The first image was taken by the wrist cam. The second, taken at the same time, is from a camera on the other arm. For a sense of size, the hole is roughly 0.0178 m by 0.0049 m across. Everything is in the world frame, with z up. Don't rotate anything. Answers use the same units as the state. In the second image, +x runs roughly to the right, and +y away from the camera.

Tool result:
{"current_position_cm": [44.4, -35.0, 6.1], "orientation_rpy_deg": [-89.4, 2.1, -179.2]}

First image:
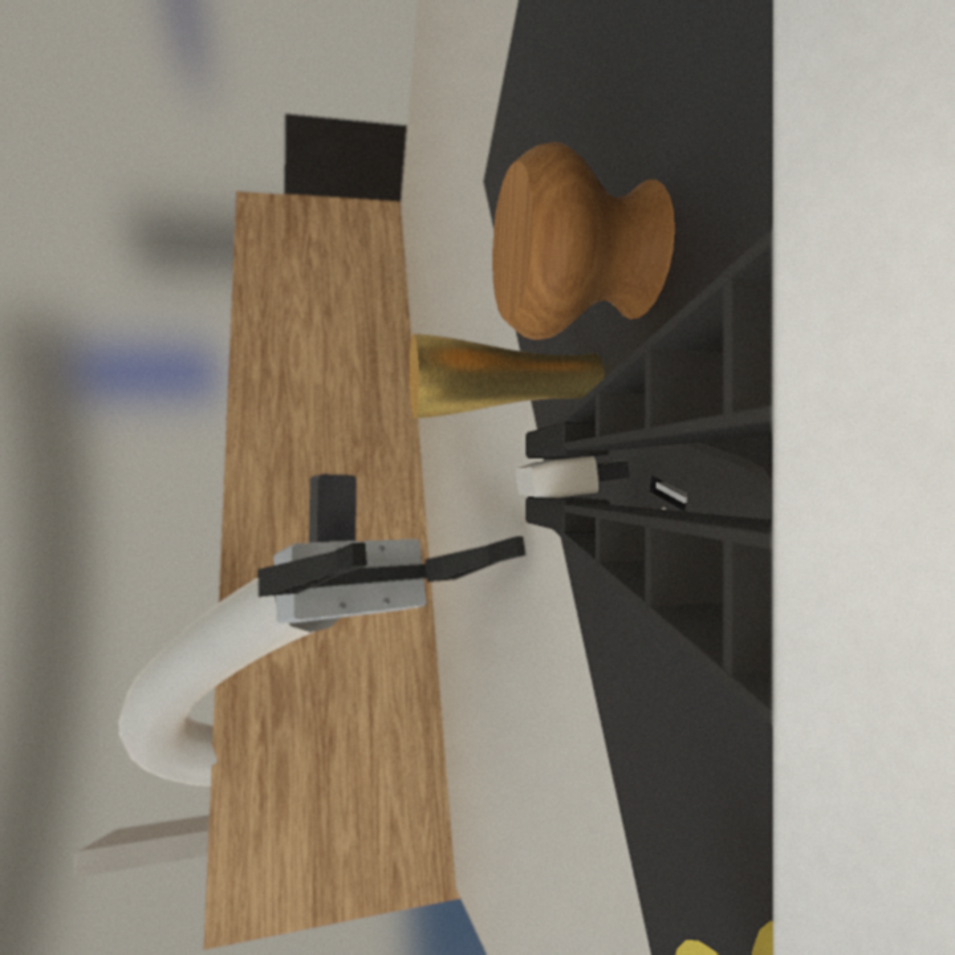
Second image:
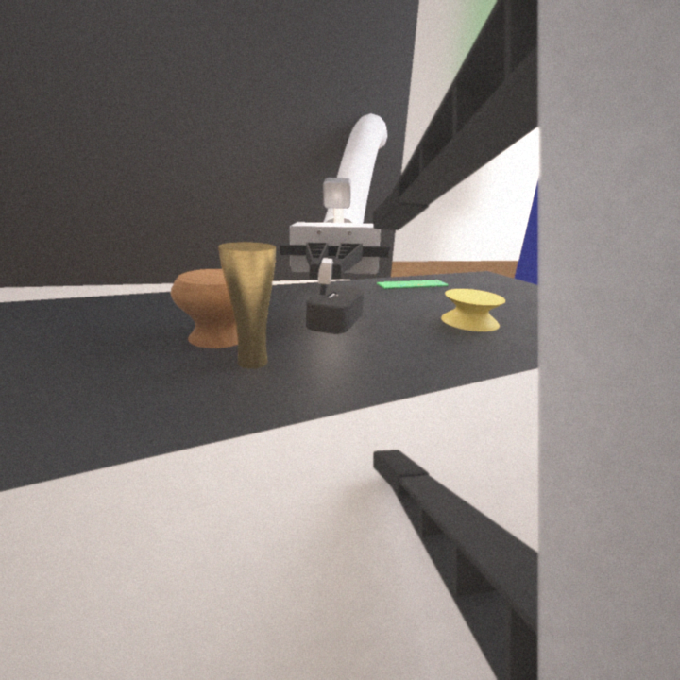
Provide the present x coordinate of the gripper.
44.4

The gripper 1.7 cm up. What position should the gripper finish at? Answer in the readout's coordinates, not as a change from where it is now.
[44.4, -35.0, 7.8]
